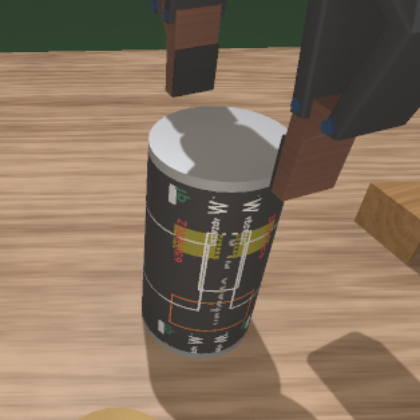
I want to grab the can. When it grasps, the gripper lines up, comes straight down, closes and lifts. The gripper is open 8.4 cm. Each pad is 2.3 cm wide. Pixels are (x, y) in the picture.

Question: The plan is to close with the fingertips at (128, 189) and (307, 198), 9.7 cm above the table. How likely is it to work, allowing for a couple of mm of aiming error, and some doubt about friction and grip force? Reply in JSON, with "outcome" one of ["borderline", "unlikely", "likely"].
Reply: {"outcome": "likely"}
